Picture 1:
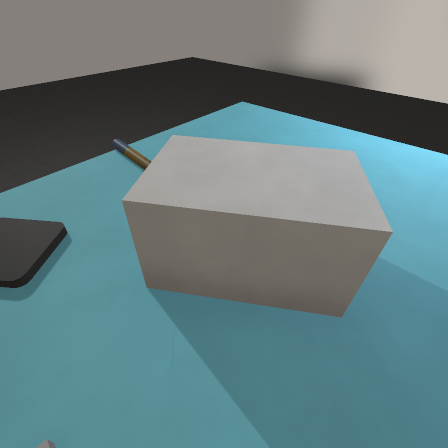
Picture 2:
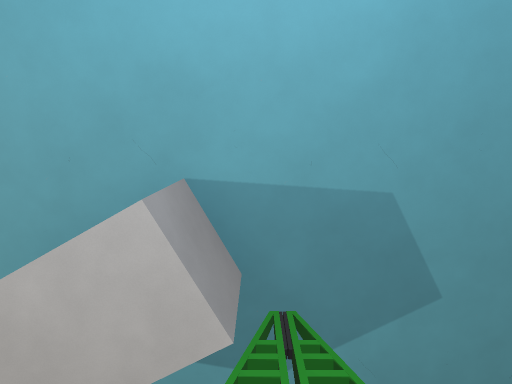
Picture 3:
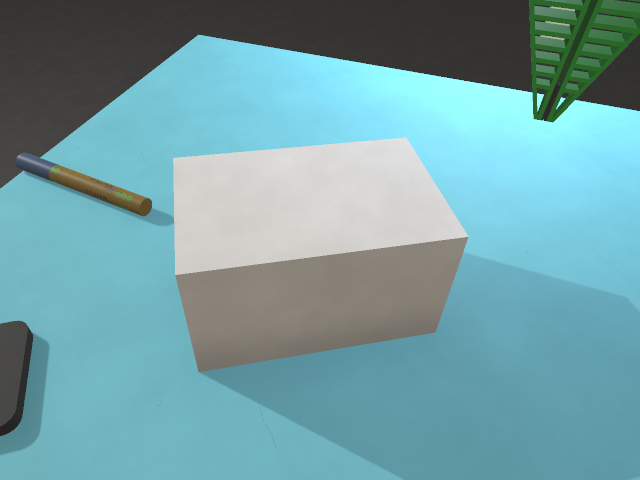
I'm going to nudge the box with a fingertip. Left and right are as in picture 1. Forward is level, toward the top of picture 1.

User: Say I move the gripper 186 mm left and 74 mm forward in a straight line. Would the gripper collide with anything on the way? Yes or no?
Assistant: No
